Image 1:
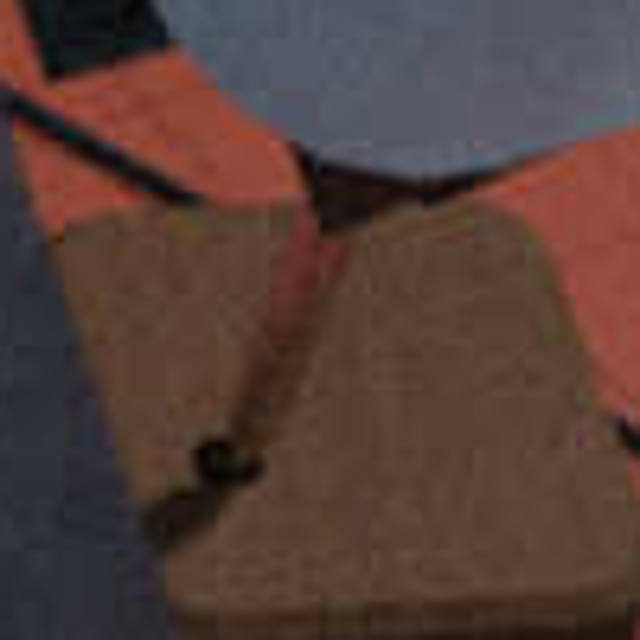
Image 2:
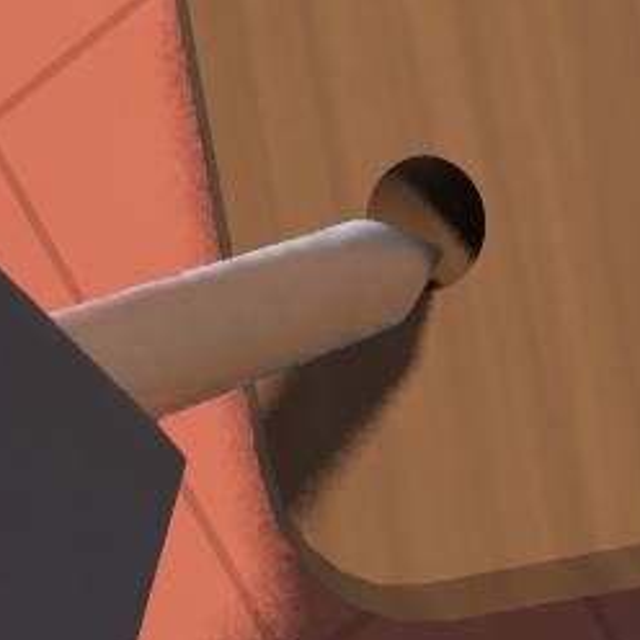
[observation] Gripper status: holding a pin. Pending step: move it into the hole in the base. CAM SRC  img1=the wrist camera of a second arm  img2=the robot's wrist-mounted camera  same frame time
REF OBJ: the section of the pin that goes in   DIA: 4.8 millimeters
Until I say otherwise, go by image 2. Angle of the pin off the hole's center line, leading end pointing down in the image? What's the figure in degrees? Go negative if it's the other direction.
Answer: -7
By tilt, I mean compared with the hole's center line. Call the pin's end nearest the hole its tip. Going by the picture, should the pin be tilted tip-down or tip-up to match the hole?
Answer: tip-down
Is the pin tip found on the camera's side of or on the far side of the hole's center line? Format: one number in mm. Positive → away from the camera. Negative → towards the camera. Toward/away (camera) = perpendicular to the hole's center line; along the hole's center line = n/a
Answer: -1
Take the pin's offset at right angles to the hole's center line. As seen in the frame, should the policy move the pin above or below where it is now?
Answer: Above
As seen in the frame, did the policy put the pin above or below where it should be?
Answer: Below
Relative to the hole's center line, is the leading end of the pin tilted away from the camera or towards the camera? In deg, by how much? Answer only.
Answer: Away, 7°
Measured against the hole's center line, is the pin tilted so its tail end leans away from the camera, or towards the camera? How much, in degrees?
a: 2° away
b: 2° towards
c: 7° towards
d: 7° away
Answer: c
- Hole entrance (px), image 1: [227, 461]
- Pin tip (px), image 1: [235, 471]
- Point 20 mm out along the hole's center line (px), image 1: [253, 281]
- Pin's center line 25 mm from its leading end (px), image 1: [310, 277]
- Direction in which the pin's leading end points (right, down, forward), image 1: [-0.14, 0.64, 0.76]
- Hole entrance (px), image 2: [425, 223]
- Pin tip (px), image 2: [435, 252]
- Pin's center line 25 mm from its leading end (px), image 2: [158, 349]
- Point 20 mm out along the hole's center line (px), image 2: [151, 232]
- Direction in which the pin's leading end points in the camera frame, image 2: [0.18, -0.13, 0.97]
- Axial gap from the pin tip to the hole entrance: 0 mm
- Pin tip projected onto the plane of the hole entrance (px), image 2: [437, 252]
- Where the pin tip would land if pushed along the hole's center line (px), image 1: [234, 473]
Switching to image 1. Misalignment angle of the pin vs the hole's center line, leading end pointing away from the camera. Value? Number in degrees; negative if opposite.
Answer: 6
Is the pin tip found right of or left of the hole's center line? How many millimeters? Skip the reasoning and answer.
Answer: Right, 1 mm
